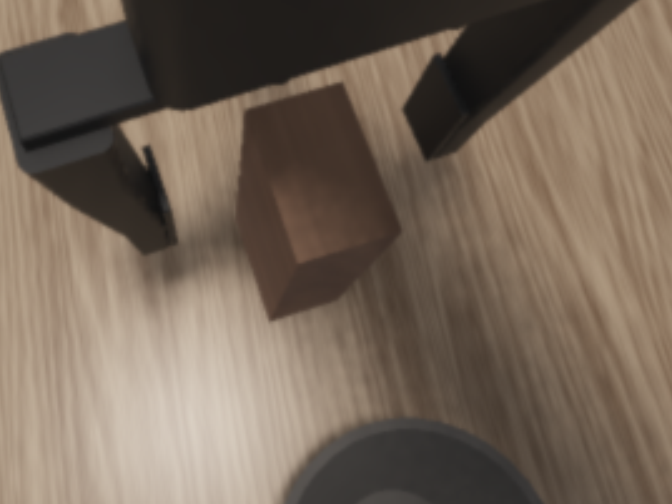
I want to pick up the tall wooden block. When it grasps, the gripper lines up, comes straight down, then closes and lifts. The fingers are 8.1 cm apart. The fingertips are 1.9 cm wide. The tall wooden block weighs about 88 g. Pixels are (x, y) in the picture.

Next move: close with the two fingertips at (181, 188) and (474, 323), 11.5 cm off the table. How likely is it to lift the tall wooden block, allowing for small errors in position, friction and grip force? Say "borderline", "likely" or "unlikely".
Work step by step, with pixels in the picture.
Way in: clear.
The fingers overlap it by 0.3 cm from their tips.
They meet a corner or a slope.
That's too steep for friction to hold.
Answer: unlikely
